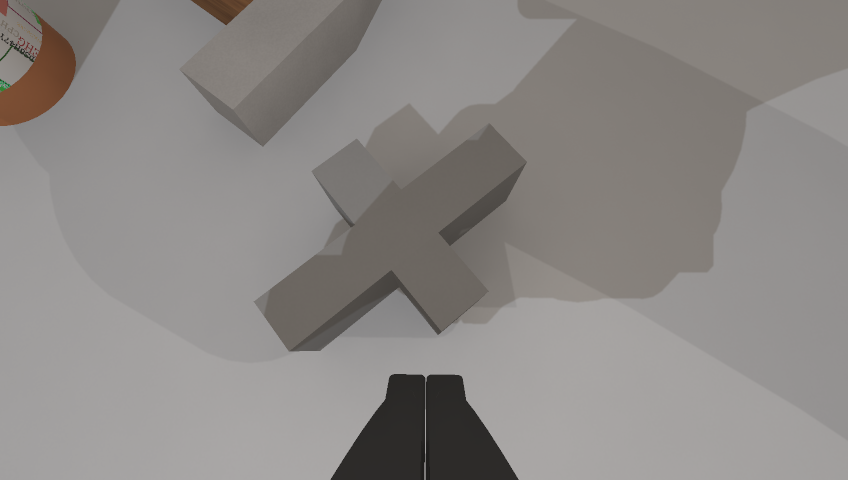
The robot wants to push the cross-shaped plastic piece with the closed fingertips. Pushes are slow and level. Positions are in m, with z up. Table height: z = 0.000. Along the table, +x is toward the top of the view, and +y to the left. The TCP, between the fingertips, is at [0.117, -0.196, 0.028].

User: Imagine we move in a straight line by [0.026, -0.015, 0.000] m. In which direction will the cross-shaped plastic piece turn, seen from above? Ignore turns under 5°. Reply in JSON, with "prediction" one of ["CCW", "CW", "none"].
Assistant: {"prediction": "CCW"}
